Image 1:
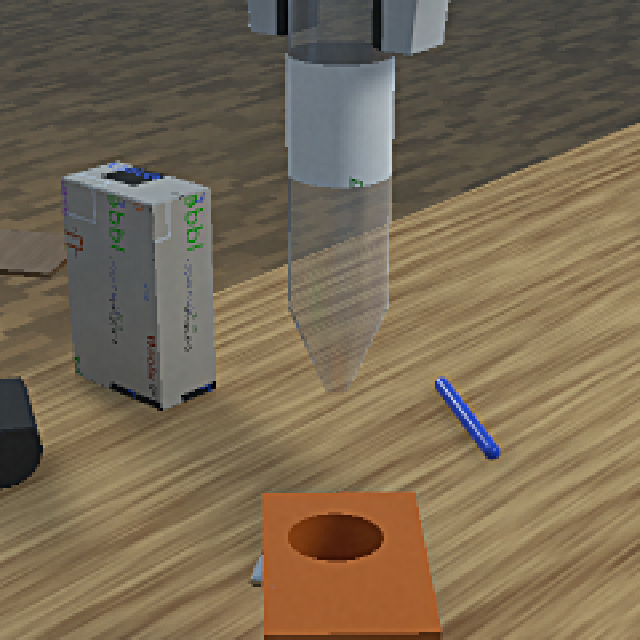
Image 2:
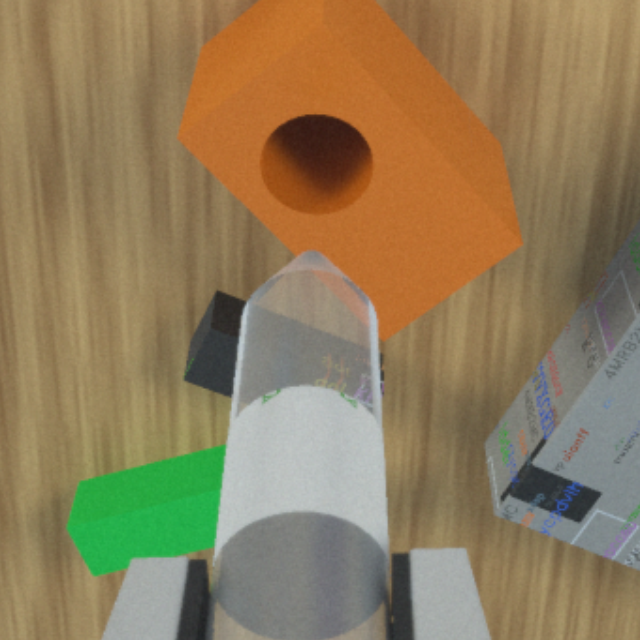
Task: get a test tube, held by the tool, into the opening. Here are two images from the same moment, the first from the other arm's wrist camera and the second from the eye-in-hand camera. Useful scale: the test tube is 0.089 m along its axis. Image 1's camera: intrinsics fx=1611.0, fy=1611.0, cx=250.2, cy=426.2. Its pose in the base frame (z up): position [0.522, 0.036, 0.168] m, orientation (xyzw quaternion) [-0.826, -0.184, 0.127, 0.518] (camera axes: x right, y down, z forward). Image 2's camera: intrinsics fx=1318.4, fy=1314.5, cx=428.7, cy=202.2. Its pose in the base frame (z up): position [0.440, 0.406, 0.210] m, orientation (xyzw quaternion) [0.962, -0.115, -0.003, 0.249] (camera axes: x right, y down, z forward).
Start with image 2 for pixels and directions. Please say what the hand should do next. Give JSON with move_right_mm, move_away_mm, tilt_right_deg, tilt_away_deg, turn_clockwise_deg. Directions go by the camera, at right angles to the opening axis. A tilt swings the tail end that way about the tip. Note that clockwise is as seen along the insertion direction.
{"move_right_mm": 0.0, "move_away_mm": 0.2, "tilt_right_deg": -1, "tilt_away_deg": 0, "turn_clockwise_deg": 0}
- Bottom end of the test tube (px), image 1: (336, 388)
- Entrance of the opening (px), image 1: (335, 536)
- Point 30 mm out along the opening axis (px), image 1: (336, 405)
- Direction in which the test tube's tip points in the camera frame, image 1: [0.01, 0.90, 0.44]
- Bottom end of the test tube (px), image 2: (311, 263)
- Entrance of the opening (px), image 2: (316, 165)
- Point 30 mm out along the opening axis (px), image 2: (312, 252)
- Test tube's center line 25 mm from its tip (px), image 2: (308, 358)
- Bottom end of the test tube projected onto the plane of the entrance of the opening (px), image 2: (316, 164)
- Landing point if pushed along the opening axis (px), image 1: (336, 536)
